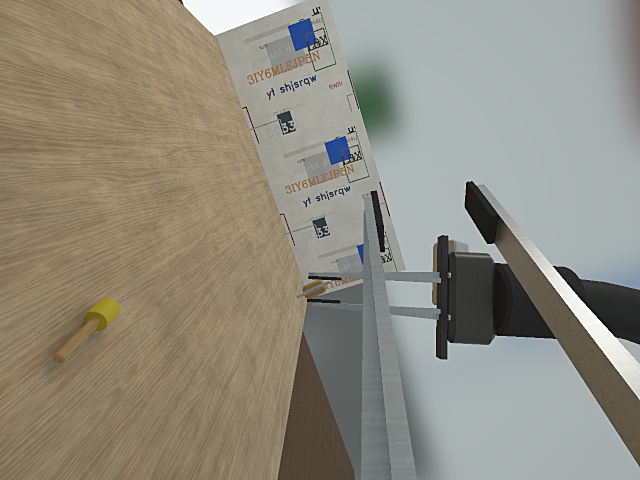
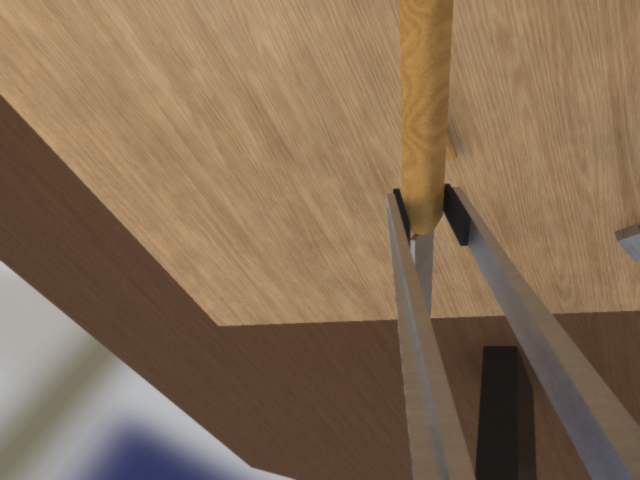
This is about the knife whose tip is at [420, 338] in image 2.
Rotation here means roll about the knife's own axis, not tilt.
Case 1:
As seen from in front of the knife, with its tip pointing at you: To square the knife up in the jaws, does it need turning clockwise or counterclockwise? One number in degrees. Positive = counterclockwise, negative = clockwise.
-28
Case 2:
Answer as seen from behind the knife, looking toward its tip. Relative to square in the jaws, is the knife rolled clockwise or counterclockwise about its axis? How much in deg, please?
Clockwise, 28°
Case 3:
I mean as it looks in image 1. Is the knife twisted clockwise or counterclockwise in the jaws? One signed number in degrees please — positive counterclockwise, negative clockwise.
28
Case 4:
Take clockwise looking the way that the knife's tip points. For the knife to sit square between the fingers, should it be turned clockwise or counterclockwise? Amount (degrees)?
Counterclockwise, 28°
